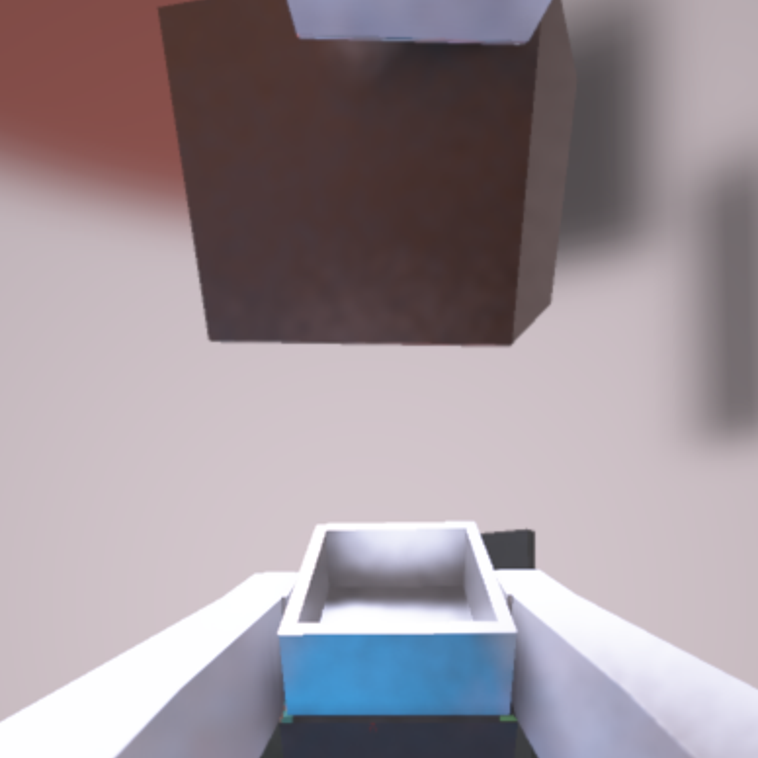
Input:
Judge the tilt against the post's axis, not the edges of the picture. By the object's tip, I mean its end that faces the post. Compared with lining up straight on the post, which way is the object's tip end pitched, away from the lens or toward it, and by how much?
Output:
Away from the lens, 4.8°
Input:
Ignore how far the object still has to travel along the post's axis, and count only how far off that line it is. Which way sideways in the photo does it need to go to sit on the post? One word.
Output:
left
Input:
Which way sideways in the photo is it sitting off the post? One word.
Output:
right
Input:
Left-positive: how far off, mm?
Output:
-3 mm
